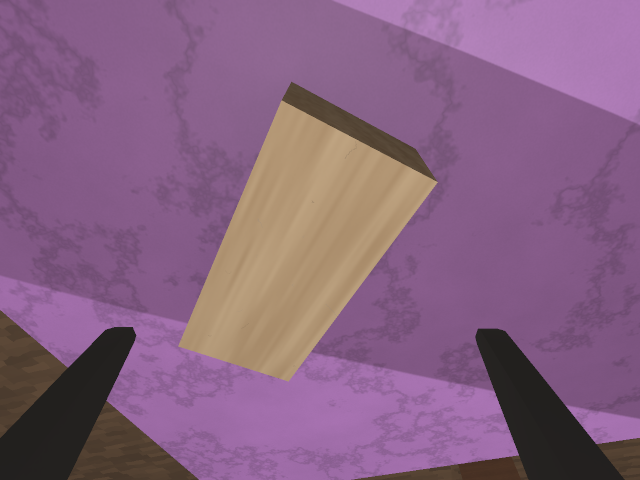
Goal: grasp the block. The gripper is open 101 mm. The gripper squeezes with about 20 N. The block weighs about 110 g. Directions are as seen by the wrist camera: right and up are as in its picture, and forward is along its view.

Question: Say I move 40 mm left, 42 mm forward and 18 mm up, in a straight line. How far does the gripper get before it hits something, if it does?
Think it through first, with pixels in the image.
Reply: Path of the gripper's tip: [303, 331] to [213, 262]
Height above the table: 61 mm to 17 mm
After 44 mm, a finger hits the block at [366, 276].
Answer: About 44 mm

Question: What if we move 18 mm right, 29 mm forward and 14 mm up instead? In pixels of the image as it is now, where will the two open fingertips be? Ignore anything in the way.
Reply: [223, 273] and [491, 273]

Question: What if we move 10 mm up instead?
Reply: [136, 297] and [478, 297]

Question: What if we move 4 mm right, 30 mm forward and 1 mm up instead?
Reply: [187, 308] and [451, 309]

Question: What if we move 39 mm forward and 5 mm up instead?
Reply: [185, 294] and [432, 295]

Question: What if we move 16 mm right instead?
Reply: [188, 331] and [531, 332]
